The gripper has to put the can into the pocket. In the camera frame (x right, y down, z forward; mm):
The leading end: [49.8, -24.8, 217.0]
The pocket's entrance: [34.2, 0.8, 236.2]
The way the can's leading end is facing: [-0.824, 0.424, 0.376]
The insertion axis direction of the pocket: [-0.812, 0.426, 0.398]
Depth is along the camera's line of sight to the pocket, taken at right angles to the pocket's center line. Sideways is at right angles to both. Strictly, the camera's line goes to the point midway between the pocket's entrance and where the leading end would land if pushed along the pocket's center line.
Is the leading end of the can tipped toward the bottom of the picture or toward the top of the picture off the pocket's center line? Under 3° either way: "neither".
neither
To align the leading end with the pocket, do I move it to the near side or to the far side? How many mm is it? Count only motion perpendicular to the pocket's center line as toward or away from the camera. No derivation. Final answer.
far side, 8.0 mm
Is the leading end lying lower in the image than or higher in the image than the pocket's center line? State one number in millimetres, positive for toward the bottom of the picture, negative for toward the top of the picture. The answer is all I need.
-15.2
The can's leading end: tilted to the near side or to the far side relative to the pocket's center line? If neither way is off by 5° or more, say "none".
none
